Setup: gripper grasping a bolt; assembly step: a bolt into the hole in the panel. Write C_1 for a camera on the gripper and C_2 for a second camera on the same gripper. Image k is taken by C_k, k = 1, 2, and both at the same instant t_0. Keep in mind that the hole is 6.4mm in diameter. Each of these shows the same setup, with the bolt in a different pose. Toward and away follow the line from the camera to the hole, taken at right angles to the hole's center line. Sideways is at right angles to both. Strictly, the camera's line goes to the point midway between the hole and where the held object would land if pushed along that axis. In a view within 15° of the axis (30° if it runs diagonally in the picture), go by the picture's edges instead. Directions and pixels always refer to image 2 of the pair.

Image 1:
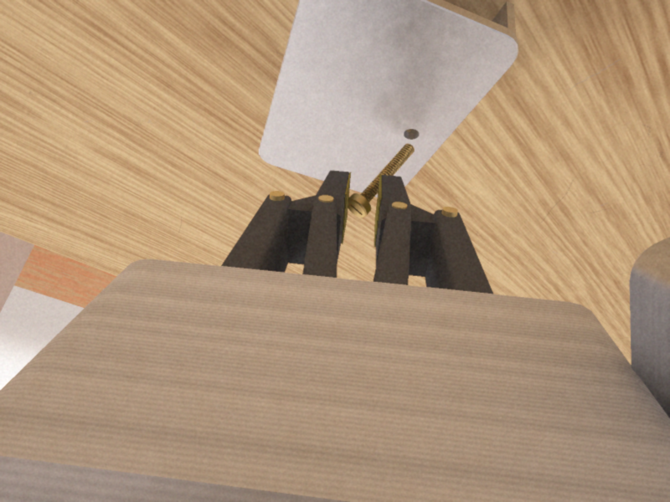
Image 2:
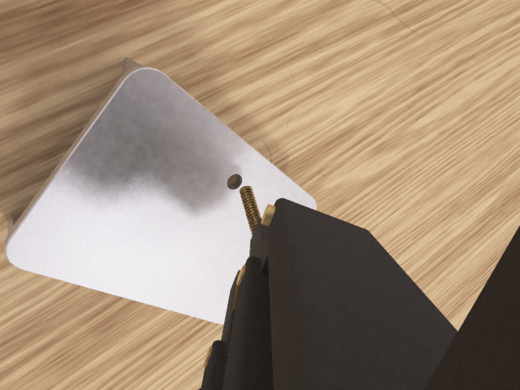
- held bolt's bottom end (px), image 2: (245, 189)
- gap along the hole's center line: 6.1 mm

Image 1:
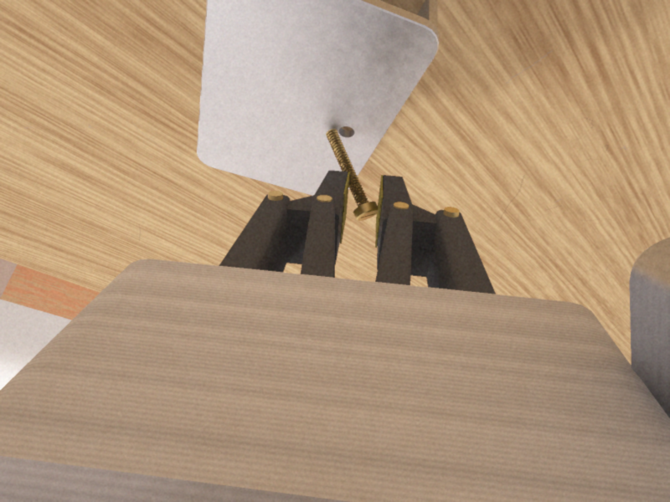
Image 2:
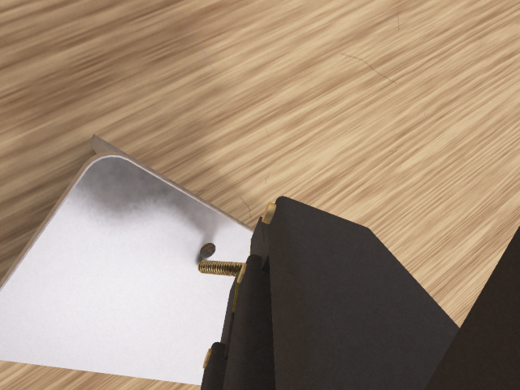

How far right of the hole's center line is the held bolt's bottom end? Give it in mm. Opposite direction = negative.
-5.2

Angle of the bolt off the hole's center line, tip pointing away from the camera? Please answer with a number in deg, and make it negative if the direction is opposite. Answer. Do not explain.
8
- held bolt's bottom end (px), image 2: (202, 266)
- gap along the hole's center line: 1.3 mm
